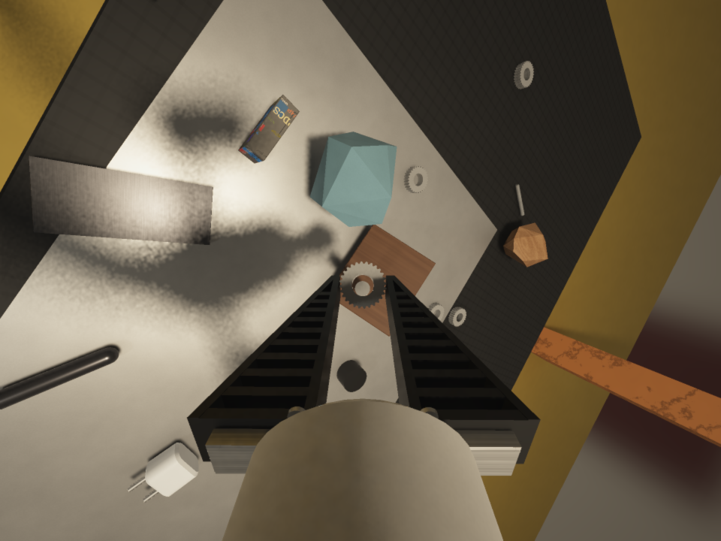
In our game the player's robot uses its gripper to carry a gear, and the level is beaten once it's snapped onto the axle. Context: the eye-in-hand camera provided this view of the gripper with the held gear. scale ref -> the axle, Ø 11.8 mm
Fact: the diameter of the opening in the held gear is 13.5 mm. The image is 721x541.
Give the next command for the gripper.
It's lined up and straight, so slide it straight on.
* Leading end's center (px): (362, 285)
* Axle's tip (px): (362, 288)
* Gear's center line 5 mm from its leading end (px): (362, 285)
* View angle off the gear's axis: 3°

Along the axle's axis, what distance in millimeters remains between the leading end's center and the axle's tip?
Hard to tell when looking along the axis: probably 25 to 48 mm. A look from the side would settle it.
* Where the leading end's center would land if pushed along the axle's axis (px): (362, 288)
